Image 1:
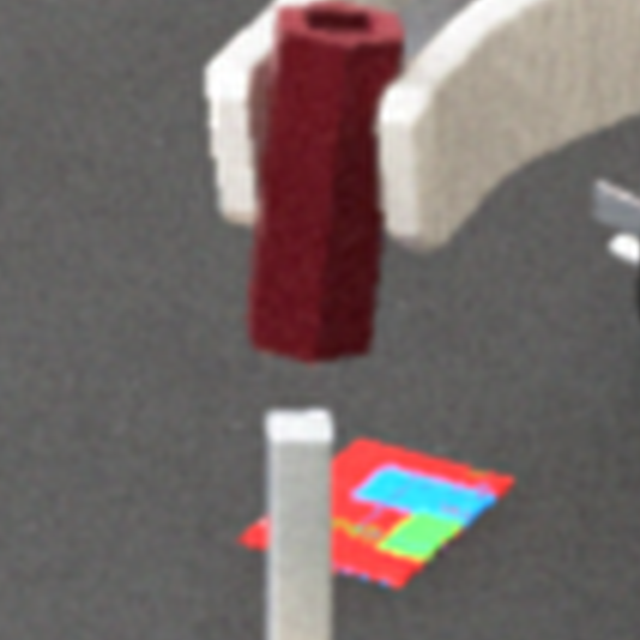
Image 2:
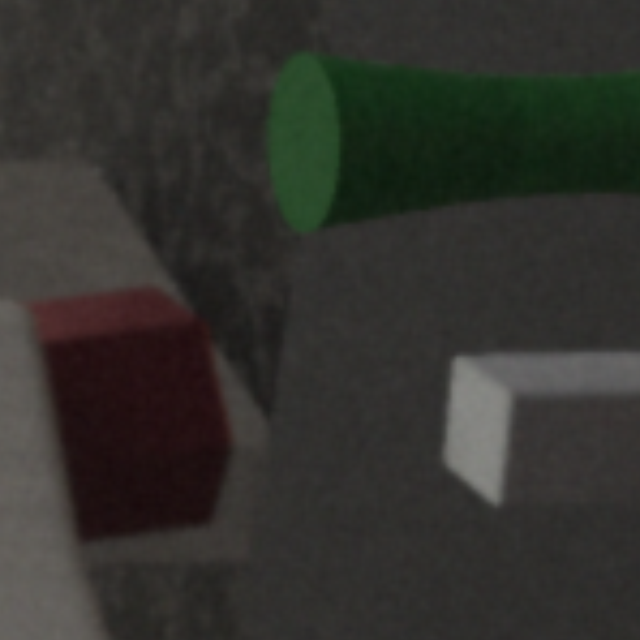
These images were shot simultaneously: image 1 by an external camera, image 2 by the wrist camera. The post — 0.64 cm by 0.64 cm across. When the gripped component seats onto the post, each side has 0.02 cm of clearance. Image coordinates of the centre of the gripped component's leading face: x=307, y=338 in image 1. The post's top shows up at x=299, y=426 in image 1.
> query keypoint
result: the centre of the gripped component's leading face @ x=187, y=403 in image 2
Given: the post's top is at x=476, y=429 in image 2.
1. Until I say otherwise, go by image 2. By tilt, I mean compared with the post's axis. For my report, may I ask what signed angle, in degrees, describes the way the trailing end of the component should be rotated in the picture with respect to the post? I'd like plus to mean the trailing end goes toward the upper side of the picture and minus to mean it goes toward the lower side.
+6°
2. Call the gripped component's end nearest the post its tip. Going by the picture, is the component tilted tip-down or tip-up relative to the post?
tip-up
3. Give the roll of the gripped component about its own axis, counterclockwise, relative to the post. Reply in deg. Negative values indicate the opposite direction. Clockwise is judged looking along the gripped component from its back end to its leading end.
1
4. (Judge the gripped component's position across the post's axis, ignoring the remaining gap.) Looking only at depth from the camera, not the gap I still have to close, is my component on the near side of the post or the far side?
It's on the far side.
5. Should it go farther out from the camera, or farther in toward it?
Farther in toward the camera, 5.9 mm.
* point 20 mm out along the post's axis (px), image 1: x=299, y=252
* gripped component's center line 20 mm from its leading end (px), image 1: x=326, y=153
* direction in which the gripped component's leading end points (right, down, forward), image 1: [-0.15, 0.91, 0.40]
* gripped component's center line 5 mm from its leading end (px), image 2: x=99, y=414
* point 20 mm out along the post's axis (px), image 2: x=98, y=438
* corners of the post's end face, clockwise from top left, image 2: x=454, y=353, x=511, y=393, x=498, y=508, x=443, y=462
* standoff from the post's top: 0.0132 m
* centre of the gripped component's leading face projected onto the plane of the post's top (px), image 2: x=424, y=397
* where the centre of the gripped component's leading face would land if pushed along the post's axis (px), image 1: x=308, y=454
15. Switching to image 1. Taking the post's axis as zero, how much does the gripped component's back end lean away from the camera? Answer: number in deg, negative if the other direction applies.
3
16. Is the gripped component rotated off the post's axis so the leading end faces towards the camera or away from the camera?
towards
